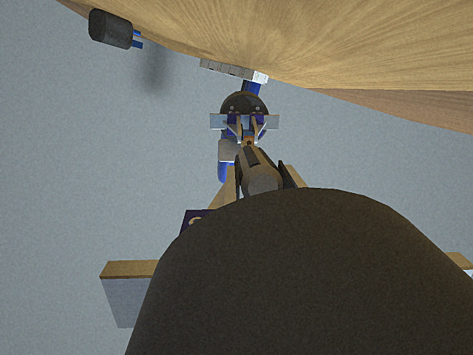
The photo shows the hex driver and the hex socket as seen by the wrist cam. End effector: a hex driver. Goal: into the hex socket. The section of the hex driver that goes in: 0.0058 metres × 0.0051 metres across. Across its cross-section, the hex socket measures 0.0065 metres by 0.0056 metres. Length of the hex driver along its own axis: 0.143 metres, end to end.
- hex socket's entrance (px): (249, 143)
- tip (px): (243, 142)
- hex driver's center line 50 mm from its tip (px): (246, 151)
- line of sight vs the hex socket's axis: 19°
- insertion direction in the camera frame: [-0.03, -0.44, 0.90]
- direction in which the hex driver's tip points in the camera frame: [-0.04, -0.28, 0.96]
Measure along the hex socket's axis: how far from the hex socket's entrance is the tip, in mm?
Can't tell exactly at this size: probably 0 to 12 mm. A closer look would help.
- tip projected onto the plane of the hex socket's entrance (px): (243, 142)
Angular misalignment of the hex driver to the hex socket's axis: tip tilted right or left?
left
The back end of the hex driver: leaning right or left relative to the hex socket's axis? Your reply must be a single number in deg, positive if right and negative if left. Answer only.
3
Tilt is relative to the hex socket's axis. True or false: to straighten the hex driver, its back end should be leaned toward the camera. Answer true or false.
false
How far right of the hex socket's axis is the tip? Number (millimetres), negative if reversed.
-5.9
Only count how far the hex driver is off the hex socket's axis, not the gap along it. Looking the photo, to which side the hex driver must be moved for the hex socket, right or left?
Right
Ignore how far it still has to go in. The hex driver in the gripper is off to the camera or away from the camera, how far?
To the camera, 2.0 mm.
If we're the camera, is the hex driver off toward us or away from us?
toward us
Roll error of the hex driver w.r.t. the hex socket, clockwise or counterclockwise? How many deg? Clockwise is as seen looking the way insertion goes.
Unclear from this view: somewhere between 16° clockwise and 27° counterclockwise. A closer look or another angle would help.
